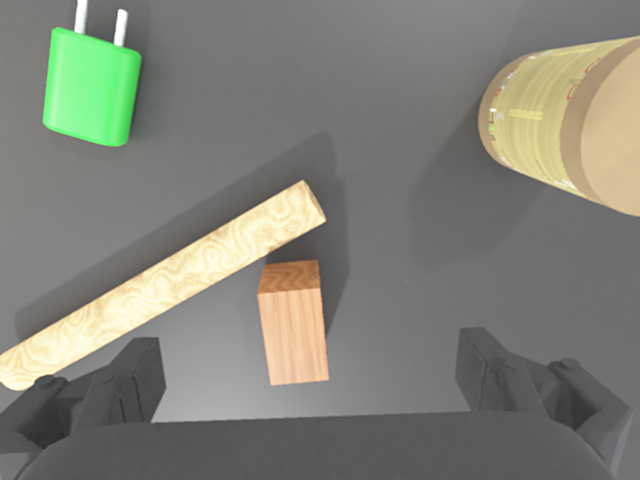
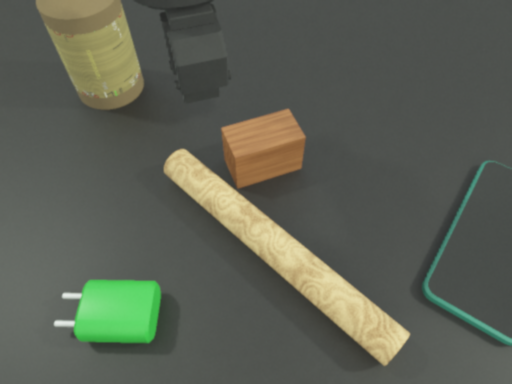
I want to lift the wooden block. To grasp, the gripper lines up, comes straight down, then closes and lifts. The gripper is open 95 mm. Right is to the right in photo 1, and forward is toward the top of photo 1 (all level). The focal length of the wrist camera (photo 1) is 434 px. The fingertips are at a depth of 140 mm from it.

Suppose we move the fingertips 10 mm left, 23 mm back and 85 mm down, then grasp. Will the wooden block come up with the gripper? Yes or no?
No
